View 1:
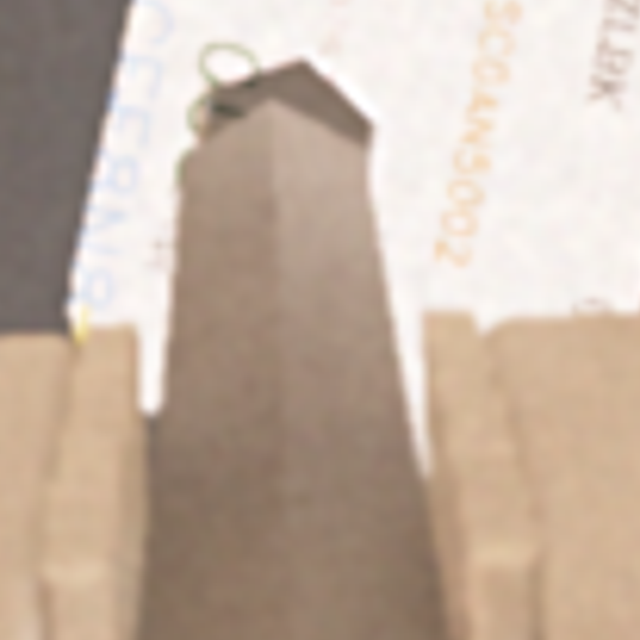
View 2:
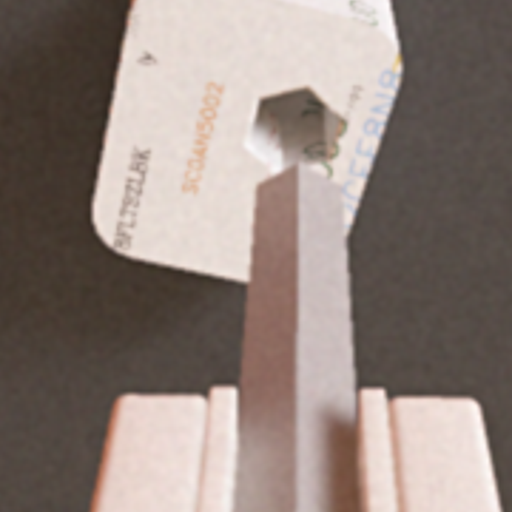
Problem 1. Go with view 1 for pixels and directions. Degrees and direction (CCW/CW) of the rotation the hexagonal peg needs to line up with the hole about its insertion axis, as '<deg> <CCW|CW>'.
15 CW
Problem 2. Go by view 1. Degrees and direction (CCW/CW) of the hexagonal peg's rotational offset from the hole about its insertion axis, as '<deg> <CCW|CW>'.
15 CCW
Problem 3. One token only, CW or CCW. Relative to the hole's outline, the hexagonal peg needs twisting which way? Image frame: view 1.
CW
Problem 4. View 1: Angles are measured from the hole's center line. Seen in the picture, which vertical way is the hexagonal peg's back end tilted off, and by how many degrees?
Down, 6°
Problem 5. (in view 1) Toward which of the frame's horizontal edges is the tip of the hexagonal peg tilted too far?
Toward the top edge
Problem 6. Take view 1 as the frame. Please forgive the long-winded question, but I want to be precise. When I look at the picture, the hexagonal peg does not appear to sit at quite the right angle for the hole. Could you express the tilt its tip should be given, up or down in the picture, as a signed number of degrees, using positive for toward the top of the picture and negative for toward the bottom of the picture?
-6°
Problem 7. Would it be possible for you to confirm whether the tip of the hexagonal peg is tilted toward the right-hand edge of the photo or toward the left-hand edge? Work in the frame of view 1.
It is tilted toward the left-hand edge.
